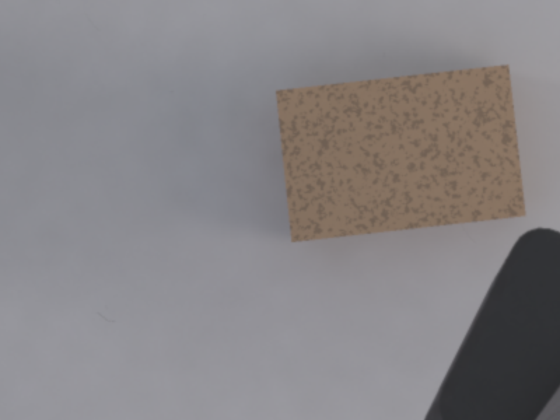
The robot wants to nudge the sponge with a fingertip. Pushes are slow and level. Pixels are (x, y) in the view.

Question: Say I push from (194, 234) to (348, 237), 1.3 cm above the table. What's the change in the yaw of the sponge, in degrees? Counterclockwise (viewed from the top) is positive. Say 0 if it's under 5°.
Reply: 19
